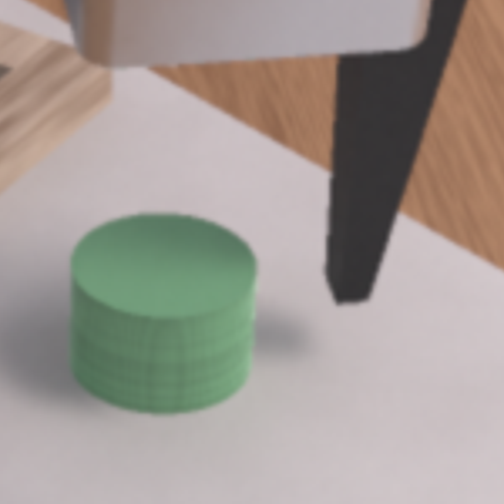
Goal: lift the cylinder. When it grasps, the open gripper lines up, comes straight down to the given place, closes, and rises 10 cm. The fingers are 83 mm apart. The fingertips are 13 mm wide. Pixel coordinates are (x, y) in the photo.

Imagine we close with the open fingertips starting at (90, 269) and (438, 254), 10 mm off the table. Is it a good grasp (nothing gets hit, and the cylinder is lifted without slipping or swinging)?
No.
